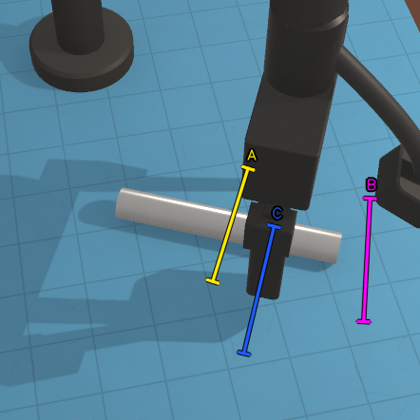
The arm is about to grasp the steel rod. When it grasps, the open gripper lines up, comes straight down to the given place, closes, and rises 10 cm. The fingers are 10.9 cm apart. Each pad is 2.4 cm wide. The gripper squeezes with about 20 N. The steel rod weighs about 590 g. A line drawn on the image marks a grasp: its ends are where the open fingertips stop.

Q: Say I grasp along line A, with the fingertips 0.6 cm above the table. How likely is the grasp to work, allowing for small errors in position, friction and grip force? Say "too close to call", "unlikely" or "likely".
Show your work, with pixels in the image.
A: Open fingertips: (212, 281) and (248, 168)
Way in: clear.
The fingers overlap it by 1.8 cm from their tips.
They only catch its edge, so the first finger pushes it aside.
Answer: unlikely
